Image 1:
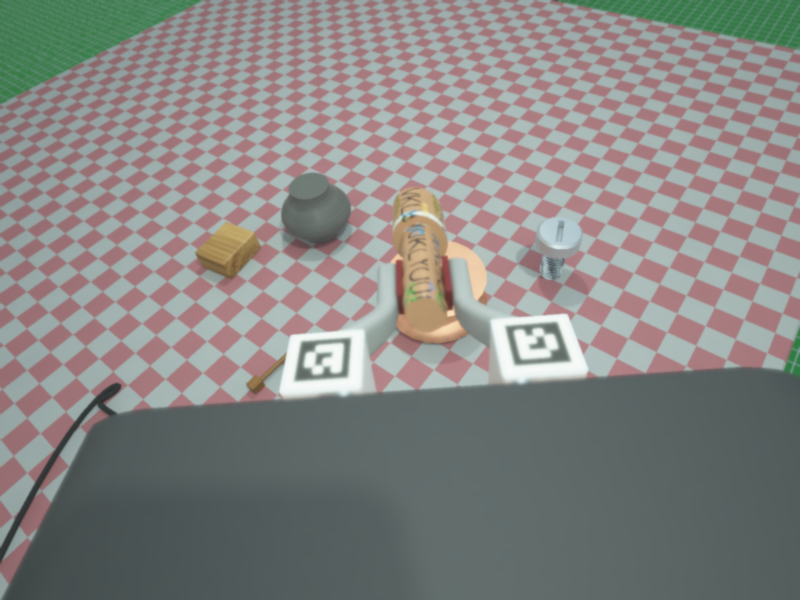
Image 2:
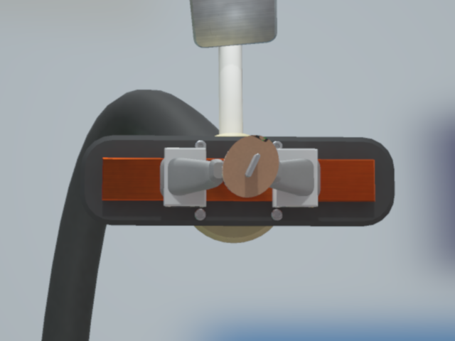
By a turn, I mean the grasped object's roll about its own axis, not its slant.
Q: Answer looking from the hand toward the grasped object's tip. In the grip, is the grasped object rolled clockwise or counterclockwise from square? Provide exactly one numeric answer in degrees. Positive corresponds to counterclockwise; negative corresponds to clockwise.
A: 25

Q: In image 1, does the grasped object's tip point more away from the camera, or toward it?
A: away

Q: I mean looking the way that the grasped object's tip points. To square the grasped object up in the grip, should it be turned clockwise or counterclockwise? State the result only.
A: clockwise

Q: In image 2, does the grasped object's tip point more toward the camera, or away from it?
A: toward
